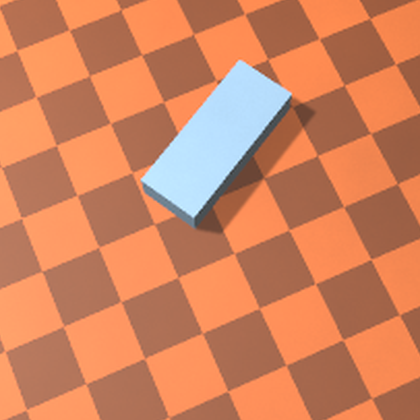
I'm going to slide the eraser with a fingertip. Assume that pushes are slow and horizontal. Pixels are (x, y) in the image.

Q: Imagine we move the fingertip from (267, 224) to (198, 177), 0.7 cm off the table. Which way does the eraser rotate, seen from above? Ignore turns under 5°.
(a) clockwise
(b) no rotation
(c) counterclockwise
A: a
